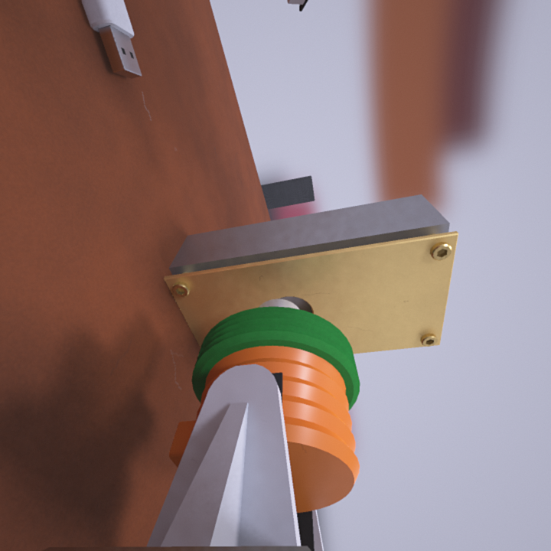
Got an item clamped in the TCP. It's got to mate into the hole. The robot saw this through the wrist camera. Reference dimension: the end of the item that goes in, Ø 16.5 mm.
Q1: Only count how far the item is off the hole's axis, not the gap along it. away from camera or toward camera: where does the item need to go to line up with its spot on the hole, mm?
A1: away from camera, 13.9 mm
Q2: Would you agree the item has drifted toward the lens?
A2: Yes
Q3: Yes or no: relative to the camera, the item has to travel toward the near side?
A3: No
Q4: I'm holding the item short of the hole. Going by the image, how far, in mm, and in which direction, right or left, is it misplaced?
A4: 4.3 mm, left
